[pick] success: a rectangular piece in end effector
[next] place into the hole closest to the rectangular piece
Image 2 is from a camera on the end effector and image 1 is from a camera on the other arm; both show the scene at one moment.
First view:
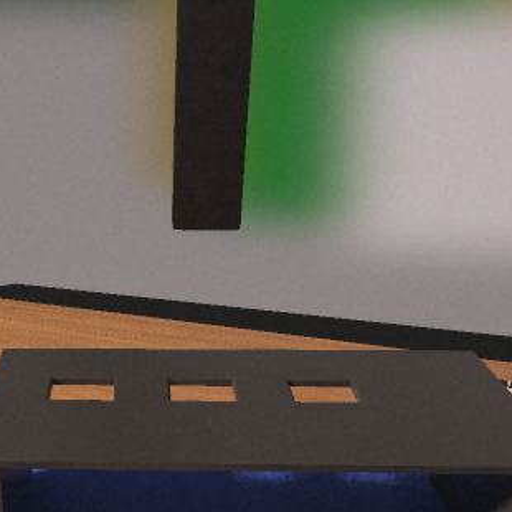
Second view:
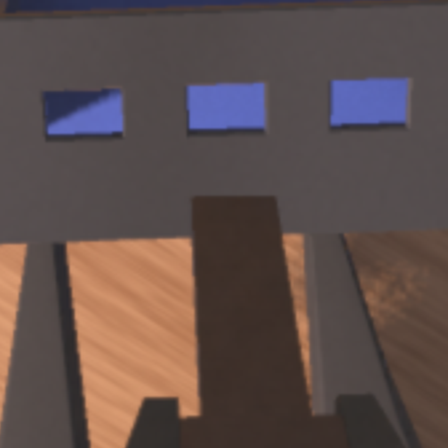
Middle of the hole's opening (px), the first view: [202, 388]
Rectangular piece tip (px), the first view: [204, 224]
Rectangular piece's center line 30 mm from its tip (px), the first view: [213, 22]
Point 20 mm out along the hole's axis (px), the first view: [207, 282]
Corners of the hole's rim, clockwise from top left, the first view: [169, 377], [232, 377], [237, 400], [171, 399]
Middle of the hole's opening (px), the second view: [226, 110]
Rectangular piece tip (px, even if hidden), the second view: [233, 218]
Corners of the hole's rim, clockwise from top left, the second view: [187, 87], [264, 84], [265, 132], [189, 135]
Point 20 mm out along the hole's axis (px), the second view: [234, 182]
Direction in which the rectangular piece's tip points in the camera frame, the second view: [-0.01, -0.35, 0.94]
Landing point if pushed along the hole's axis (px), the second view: [221, 105]
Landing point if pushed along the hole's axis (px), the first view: [197, 386]
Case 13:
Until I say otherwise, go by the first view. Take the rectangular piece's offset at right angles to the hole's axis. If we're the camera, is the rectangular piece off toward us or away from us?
away from us
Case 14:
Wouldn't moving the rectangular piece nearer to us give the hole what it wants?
Yes
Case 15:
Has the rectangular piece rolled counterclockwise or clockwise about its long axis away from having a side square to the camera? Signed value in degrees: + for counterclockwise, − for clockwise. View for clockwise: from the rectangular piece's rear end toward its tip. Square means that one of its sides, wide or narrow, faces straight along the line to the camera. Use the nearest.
4
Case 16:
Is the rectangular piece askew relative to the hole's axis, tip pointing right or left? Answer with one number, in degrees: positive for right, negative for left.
0
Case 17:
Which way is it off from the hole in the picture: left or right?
Left
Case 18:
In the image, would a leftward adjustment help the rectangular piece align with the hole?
No
